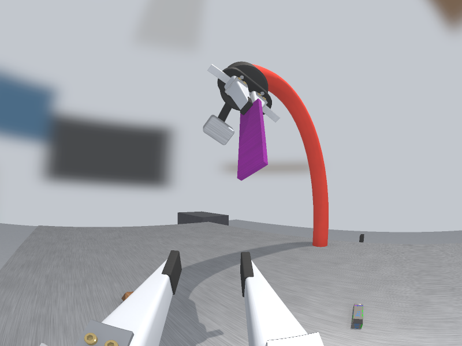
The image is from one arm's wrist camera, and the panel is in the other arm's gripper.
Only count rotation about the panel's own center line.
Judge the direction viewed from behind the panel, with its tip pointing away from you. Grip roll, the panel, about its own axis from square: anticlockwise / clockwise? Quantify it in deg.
Anticlockwise, 5°
